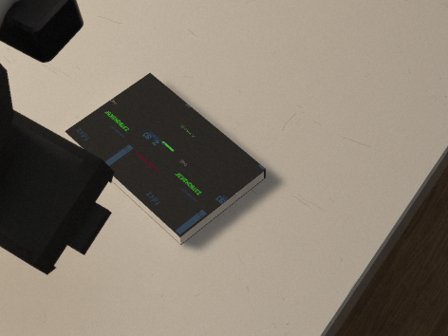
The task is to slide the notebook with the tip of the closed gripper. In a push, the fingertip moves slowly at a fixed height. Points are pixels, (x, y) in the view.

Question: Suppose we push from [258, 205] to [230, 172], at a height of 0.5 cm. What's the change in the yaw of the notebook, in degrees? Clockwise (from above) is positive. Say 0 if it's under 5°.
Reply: -8
